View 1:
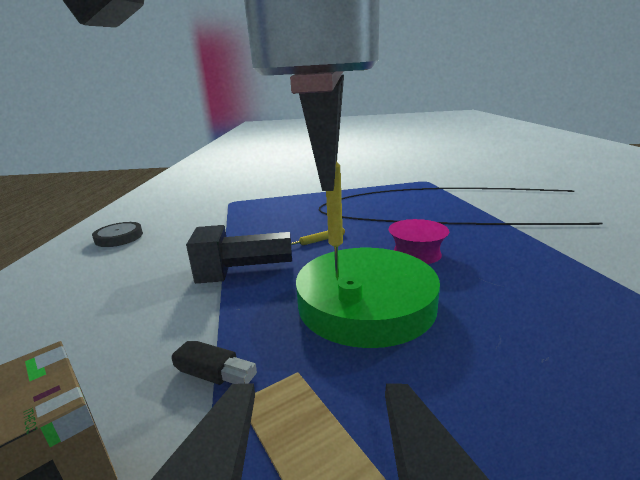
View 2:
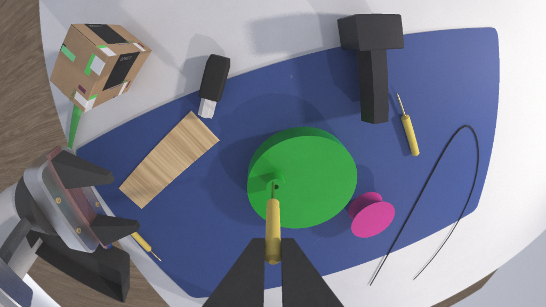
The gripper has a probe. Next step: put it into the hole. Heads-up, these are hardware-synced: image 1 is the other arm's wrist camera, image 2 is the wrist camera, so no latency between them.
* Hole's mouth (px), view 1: (350, 282)
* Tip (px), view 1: (337, 280)
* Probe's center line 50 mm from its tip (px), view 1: (334, 206)
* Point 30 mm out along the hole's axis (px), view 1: (349, 239)
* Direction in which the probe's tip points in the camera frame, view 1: [0.06, 0.89, 0.46]
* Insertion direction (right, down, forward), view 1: [0.05, 0.91, 0.41]
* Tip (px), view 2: (272, 181)
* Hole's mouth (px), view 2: (275, 187)
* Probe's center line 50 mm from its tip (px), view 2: (272, 228)
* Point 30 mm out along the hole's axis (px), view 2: (279, 212)
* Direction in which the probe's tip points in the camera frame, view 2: [0.00, -0.45, 0.89]
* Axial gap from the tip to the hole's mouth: 3.0 mm
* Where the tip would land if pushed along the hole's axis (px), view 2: (272, 179)
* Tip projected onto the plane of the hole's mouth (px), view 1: (337, 284)
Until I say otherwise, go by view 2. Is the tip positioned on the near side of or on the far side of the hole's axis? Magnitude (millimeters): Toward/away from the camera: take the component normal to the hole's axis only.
Near side, 8.0 mm
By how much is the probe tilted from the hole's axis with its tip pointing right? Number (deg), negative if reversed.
+4
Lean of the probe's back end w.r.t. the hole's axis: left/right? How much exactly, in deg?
Left, 4 degrees
